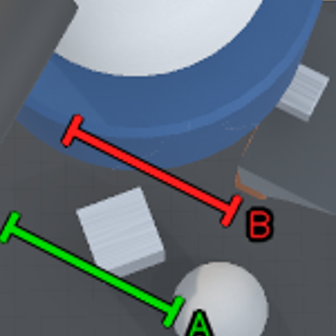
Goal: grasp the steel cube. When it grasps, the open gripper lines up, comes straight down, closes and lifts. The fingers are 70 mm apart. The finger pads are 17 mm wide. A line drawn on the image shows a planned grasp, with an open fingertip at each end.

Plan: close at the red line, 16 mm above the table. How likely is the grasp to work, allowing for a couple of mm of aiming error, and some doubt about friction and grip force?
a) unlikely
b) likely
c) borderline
a
